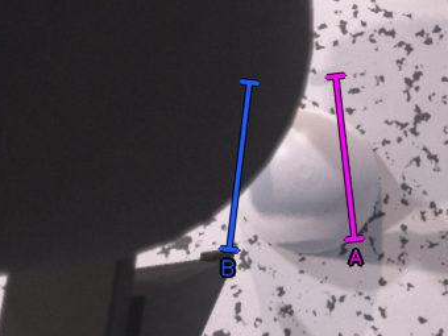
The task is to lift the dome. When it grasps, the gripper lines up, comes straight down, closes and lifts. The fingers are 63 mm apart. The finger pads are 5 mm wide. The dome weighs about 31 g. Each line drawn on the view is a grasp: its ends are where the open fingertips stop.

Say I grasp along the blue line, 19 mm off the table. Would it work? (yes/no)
no
